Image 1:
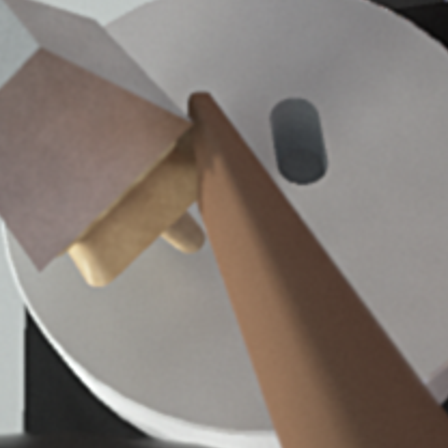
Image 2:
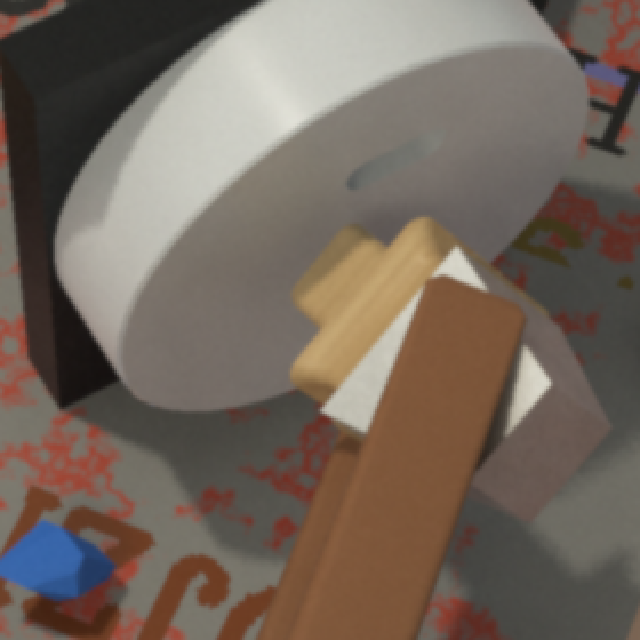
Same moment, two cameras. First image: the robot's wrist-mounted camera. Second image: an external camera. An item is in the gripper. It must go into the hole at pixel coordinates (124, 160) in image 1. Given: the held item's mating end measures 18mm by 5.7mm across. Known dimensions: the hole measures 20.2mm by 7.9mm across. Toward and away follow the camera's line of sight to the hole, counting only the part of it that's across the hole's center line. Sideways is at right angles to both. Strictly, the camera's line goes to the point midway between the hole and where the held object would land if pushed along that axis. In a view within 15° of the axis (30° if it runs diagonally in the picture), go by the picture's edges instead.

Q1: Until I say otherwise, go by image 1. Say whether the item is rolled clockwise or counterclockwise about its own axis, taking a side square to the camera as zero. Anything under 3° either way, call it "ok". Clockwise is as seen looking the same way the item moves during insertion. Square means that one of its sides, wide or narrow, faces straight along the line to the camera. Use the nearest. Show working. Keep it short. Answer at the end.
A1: Across its tip, its midline runs from (166, 229) to (186, 209)
Square to the camera, that would run from (167, 230) to (184, 208)
So it's rolled about 11° clockwise
=> clockwise
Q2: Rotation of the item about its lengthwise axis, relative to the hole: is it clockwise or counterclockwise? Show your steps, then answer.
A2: Across its tip, its midline runs from (166, 229) to (186, 209)
Matched to the hole, that would run from (164, 222) to (188, 215)
So it's rolled about 31° counterclockwise
=> counterclockwise
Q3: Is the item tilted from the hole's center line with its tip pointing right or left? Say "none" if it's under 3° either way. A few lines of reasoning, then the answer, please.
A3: Tip at (176, 219)
50 mm back along its center line: (13, 94)
If it were straight, that would be at (122, 80)
The difference has a component of 107.7 px left
At about 6.47 px/mm, that's 107.7 / 6.47 = 16.6 mm
Its back end leans asin(16.6 / 50) = 19° that way, so its tip points right
=> right
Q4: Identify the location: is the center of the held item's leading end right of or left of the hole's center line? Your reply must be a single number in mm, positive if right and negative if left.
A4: 5.0
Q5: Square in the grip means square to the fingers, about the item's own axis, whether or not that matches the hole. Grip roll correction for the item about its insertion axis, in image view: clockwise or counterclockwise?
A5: clockwise
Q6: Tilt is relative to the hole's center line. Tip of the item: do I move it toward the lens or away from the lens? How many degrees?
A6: Away from the lens, 9°
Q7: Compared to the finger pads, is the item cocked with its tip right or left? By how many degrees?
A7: right, 35°
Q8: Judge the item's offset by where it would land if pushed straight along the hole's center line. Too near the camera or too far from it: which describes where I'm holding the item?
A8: Too near the camera.
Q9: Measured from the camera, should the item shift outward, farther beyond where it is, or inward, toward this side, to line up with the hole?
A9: Outward
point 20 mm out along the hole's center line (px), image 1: (103, 112)
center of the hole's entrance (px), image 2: (396, 159)
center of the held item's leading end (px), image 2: (326, 264)
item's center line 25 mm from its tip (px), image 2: (408, 337)
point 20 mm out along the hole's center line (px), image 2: (459, 246)
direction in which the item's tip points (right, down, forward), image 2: [-0.47, -0.53, 0.70]
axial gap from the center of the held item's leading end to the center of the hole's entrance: 6.9 mm
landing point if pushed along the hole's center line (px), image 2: (305, 234)
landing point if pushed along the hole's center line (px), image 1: (182, 234)
